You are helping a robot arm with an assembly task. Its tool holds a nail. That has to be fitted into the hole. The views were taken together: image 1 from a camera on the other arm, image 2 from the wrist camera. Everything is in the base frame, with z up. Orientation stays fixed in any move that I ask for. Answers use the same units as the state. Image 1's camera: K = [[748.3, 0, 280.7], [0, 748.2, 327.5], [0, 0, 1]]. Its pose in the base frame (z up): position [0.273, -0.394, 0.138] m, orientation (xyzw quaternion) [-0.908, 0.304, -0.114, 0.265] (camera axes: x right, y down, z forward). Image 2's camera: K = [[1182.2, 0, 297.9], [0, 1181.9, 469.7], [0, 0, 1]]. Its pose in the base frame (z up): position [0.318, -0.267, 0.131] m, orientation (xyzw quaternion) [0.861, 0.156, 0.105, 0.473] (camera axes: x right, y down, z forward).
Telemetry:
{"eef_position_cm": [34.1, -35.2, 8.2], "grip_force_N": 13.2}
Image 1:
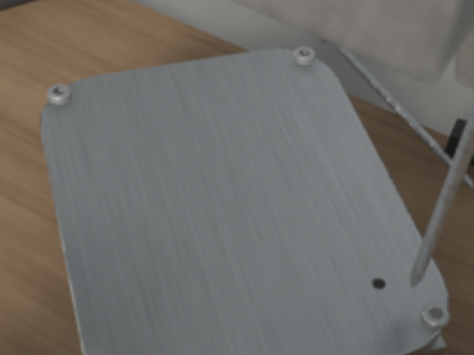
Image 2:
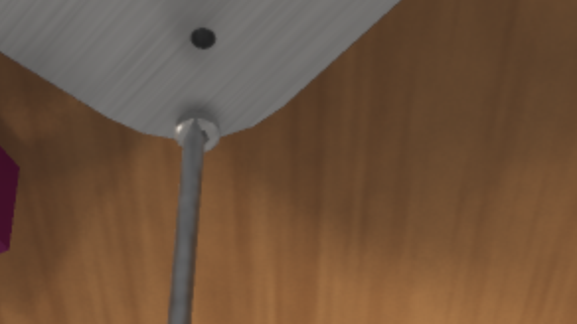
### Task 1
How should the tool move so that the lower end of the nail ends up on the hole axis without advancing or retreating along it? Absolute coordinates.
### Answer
[34.0, -34.6, 8.2]
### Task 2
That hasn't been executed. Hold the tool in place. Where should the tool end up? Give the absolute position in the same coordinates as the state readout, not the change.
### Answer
[34.1, -35.2, 8.2]
